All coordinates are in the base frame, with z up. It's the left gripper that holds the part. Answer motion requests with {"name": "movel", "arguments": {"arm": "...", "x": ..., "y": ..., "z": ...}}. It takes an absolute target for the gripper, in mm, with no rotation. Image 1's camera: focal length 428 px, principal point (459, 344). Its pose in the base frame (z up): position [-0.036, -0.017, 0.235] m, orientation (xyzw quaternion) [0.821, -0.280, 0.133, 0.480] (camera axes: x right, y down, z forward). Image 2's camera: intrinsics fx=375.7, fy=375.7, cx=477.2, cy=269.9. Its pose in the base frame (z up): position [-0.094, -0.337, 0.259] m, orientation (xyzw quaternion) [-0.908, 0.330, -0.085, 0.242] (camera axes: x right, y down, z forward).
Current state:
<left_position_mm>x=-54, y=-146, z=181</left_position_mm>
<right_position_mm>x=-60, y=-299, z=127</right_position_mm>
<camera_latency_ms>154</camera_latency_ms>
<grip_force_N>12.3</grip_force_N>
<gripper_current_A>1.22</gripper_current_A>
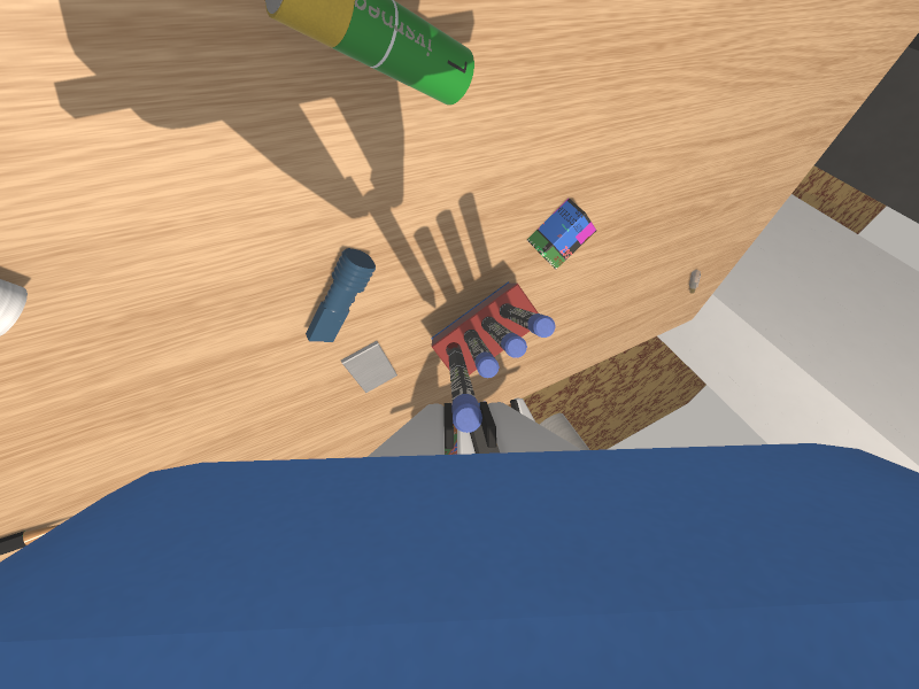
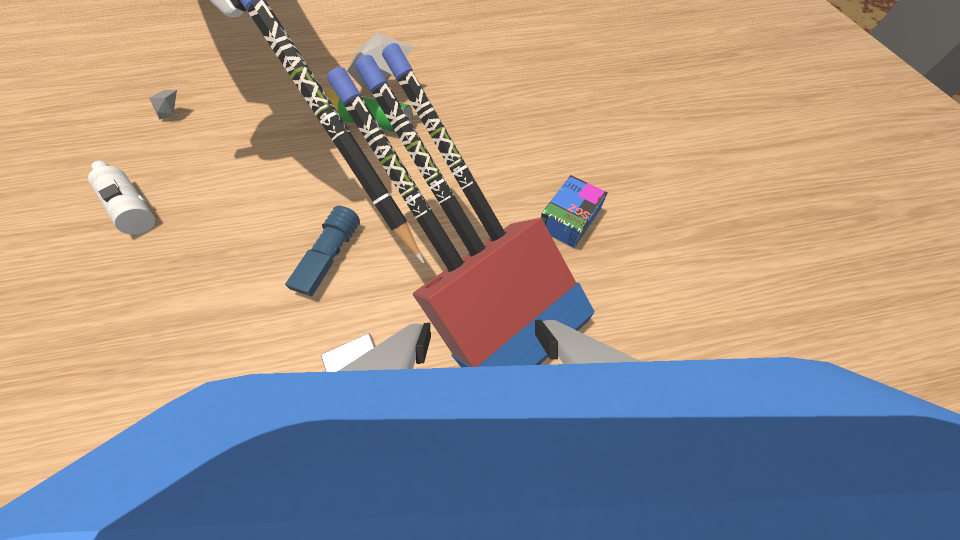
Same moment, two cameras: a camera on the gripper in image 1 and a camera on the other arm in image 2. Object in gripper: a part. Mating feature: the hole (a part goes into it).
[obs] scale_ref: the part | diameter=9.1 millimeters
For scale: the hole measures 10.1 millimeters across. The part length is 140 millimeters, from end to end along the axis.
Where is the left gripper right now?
x=-54, y=-146, z=181
